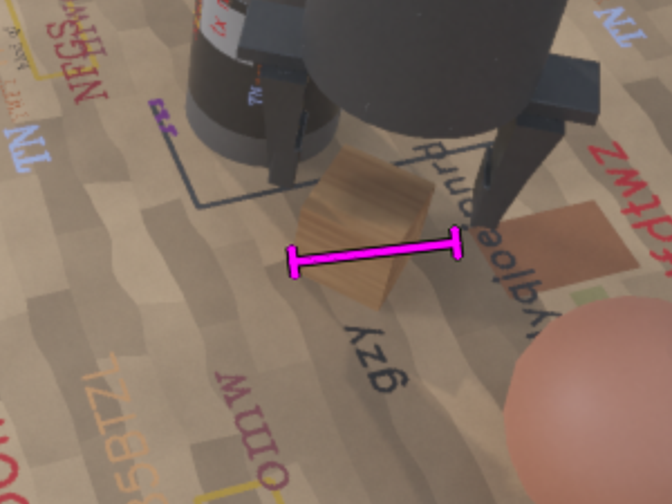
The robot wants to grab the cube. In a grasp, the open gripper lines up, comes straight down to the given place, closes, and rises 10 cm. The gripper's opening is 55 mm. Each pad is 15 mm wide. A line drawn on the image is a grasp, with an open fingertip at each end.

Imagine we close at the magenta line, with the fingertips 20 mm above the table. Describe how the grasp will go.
It slips out as the fingers close.
